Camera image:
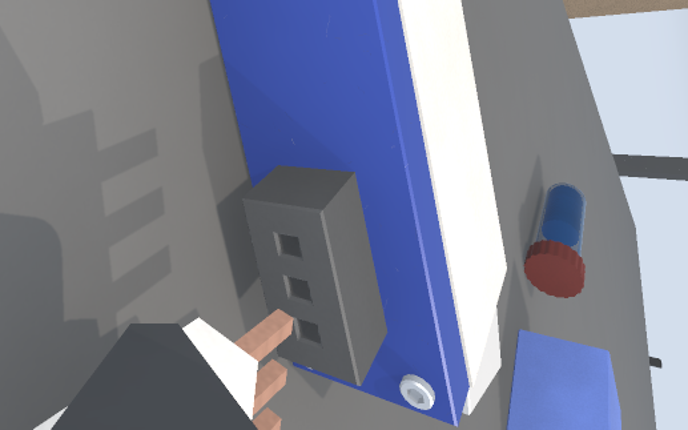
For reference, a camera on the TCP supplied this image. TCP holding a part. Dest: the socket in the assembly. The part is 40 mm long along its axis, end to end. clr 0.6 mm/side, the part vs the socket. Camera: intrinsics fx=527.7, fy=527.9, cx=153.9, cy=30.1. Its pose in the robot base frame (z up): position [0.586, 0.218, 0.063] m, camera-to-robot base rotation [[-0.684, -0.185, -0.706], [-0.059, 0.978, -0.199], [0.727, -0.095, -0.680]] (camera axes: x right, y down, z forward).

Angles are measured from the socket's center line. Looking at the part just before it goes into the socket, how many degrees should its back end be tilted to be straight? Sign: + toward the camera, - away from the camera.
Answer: -6°
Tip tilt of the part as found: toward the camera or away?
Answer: As found, the tip is tilted 6° away from the camera.
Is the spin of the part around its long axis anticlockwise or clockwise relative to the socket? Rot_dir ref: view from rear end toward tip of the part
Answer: clockwise
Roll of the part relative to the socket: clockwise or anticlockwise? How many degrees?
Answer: clockwise, 15 deg
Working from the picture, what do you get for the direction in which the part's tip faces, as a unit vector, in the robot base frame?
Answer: [-0.96, -0.26, 0.07]
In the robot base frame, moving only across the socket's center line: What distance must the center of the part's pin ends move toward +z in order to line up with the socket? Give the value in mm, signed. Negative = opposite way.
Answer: -5
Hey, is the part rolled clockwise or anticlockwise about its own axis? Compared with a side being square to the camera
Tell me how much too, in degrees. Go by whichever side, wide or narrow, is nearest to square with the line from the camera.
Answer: anticlockwise, 29 deg
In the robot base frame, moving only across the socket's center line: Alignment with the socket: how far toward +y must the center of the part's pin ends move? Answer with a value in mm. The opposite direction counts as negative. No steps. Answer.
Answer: 0
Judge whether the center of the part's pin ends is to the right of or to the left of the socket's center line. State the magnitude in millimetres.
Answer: right, 4 mm
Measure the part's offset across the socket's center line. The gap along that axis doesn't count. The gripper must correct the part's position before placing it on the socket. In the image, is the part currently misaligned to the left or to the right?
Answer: To the right
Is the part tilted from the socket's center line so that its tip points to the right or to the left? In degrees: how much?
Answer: right, 9 deg
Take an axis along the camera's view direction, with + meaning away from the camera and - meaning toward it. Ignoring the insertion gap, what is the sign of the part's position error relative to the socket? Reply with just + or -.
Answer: -
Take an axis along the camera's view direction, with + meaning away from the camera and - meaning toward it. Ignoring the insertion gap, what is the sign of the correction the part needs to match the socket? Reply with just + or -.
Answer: +
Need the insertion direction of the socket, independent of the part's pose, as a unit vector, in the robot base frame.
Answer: [-0.91, -0.42, 0.00]
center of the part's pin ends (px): [278, 371]
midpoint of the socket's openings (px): [297, 290]
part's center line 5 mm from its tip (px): [257, 390]
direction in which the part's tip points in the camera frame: [0.72, -0.08, 0.68]
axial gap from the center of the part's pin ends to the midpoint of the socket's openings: 16 mm
